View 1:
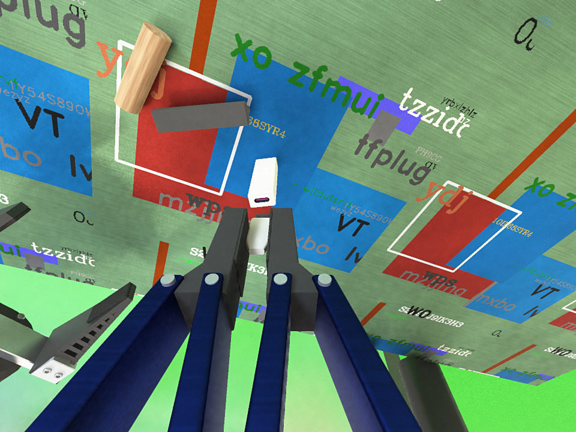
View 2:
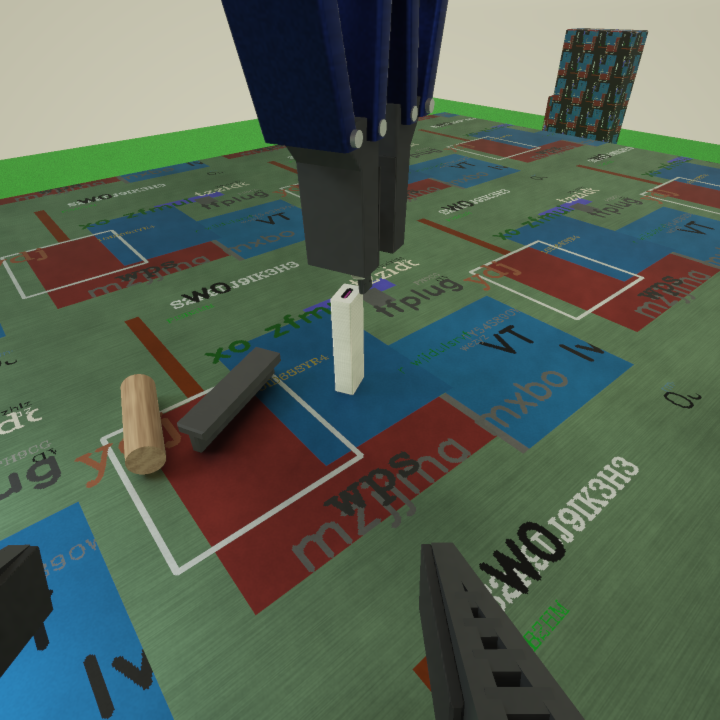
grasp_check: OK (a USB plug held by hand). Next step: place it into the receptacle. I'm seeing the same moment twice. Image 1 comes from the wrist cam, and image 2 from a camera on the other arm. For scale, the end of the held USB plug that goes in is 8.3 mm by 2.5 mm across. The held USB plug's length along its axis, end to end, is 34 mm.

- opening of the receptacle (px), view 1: [261, 200]
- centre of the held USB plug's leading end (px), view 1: [262, 215]
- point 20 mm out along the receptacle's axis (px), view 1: [258, 221]
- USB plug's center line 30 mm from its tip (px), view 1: [257, 246]
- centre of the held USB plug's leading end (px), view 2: [366, 290]
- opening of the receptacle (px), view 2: [347, 293]
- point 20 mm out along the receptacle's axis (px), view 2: [345, 246]
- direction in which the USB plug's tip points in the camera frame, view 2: [0.12, 0.83, 0.55]
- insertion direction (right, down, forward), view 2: [0.01, 0.80, 0.60]
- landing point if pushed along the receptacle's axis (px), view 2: [366, 297]
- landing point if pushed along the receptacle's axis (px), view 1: [263, 212]

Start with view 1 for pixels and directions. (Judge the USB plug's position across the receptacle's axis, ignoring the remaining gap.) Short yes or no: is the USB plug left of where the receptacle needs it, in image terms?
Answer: No

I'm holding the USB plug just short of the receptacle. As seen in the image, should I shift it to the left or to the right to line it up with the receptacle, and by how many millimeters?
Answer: To the left, 2 mm

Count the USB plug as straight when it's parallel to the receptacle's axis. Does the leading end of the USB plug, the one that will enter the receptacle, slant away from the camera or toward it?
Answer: away

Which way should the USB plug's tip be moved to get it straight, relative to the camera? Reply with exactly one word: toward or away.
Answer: toward

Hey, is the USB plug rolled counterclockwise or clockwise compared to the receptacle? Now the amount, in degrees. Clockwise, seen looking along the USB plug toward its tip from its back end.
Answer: clockwise, 7°

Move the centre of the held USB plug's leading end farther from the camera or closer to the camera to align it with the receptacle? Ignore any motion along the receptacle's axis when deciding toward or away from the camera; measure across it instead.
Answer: closer

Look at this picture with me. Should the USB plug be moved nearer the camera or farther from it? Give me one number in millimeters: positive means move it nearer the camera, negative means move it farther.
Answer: +8 mm

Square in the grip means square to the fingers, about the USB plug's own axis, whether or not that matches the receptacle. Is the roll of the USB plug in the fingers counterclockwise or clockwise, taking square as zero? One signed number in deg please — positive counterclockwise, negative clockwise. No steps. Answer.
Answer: 0
